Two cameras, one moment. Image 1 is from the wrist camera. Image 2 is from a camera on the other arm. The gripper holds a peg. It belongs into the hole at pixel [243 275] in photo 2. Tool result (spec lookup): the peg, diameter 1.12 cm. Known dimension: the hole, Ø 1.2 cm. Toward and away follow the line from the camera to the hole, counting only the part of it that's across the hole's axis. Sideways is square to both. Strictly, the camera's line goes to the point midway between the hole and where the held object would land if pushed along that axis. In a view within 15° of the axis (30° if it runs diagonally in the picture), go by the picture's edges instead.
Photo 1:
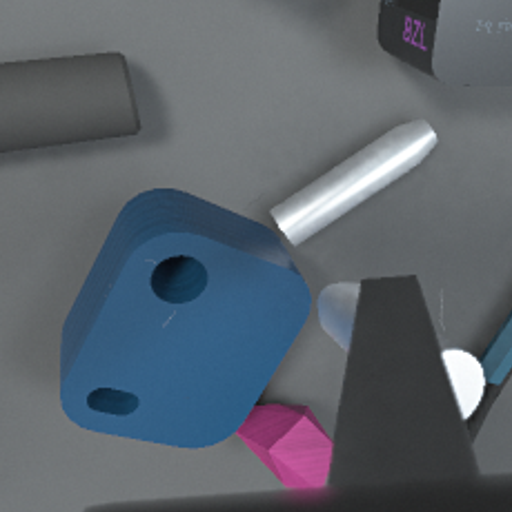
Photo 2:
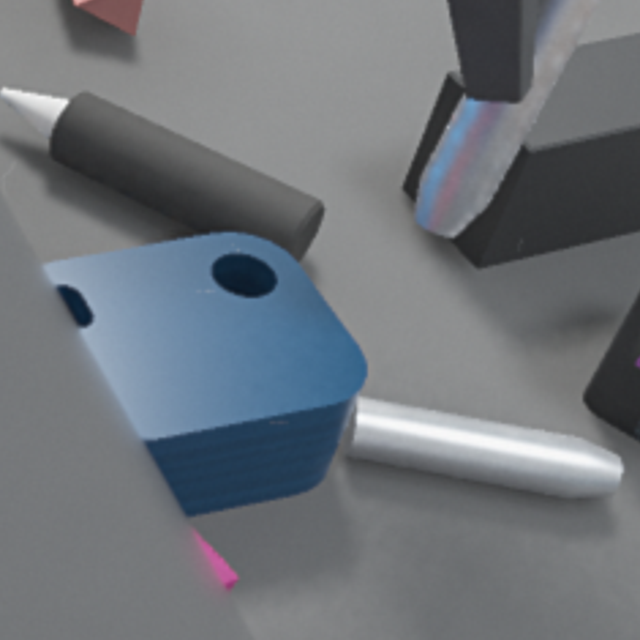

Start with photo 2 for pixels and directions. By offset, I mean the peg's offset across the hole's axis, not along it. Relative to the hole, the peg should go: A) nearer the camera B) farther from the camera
B
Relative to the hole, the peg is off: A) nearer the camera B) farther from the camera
A
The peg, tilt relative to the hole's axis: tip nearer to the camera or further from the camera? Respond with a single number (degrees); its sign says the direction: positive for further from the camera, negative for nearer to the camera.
-15
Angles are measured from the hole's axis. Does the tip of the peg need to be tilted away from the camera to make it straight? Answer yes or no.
yes
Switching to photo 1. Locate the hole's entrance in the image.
(179, 280)
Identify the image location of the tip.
(335, 301)
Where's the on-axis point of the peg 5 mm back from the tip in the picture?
(344, 308)
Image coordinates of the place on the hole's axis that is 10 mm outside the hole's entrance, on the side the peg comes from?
(186, 303)
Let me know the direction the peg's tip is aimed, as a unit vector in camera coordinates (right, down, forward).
[-0.40, -0.24, 0.89]
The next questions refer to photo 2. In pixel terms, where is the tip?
(436, 224)
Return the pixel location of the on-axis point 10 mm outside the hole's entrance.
(256, 235)
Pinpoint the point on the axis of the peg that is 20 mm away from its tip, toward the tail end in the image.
(492, 119)
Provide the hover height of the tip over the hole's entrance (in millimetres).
26.2
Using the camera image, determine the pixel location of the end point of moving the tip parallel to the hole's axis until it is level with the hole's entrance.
(389, 334)
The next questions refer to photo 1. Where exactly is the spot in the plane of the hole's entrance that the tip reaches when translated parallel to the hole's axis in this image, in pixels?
(298, 242)
